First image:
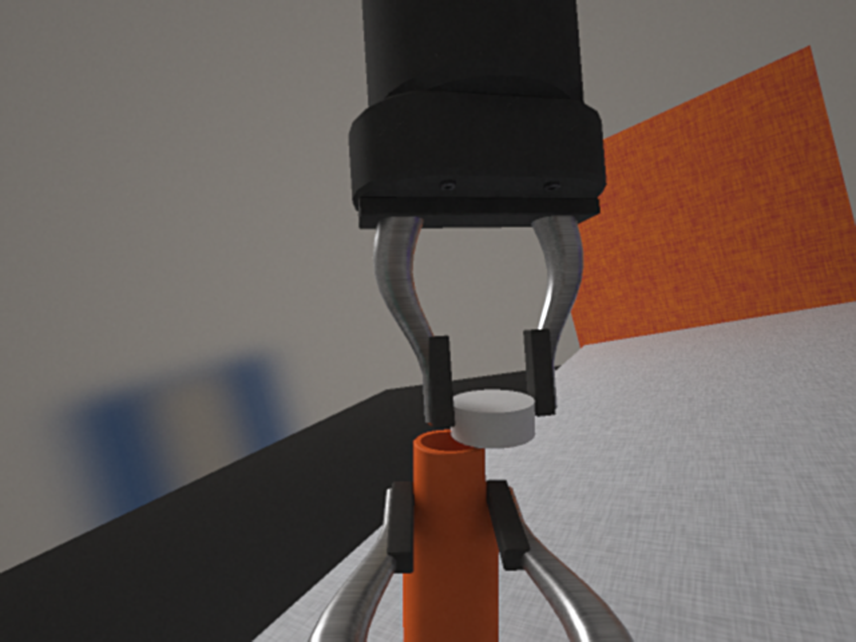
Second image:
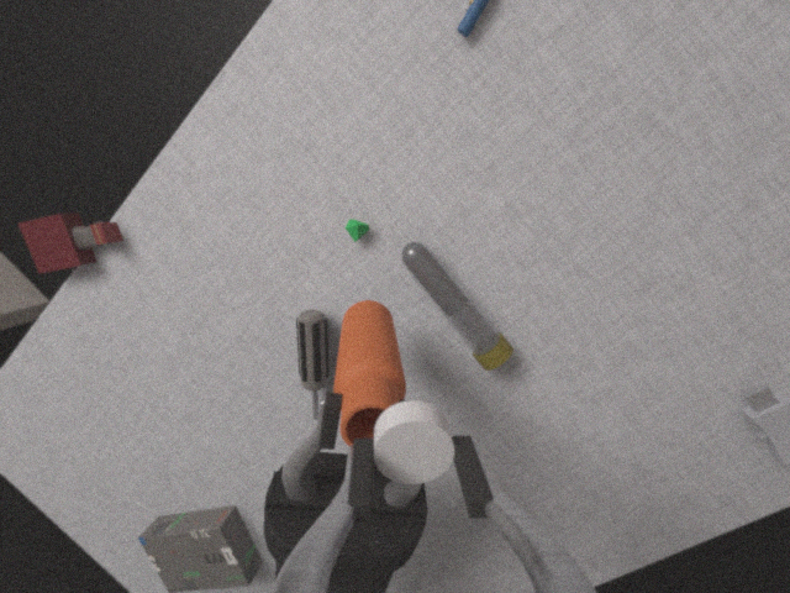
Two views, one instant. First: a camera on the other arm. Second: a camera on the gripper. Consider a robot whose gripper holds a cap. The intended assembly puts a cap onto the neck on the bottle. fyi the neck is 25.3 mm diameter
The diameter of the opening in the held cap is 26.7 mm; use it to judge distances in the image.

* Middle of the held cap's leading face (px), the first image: (492, 432)
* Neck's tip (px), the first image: (449, 440)
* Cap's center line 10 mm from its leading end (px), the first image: (491, 405)
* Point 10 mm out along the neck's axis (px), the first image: (449, 412)
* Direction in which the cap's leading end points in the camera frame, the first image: [0.05, 1.00, 0.07]
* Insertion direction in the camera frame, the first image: [0.01, 1.00, 0.03]
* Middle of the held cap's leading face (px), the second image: (411, 431)
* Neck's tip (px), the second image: (371, 429)
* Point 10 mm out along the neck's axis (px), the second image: (372, 447)
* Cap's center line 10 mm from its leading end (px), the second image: (413, 449)
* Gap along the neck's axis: 1.8 mm
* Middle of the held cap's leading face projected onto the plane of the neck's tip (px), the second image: (411, 428)
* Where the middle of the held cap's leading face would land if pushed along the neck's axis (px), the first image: (492, 437)
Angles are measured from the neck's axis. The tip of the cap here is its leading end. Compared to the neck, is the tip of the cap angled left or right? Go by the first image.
Right.
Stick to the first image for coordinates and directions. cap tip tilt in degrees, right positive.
2
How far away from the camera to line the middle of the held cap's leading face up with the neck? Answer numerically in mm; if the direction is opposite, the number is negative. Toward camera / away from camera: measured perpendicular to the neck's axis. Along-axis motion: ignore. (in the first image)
-4.4
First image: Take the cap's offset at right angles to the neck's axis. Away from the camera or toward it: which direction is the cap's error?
Away from the camera.
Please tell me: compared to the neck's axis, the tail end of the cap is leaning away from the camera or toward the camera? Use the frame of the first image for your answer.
Toward
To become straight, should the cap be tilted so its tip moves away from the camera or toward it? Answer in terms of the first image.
It should be tilted so its tip moves toward the camera.
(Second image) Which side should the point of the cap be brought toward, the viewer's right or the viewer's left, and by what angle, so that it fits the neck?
The viewer's left, 3°
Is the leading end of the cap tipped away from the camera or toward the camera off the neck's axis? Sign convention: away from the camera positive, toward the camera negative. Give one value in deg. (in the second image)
-1
